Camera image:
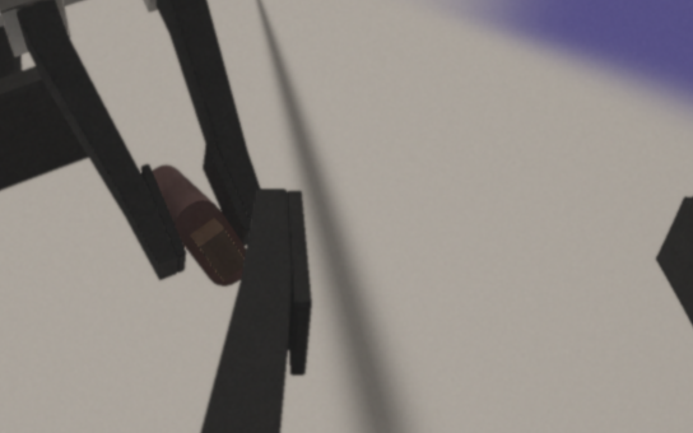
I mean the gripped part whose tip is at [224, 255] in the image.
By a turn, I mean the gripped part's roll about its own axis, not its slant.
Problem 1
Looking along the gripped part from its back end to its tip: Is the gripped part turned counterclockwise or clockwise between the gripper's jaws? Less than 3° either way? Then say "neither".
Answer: clockwise
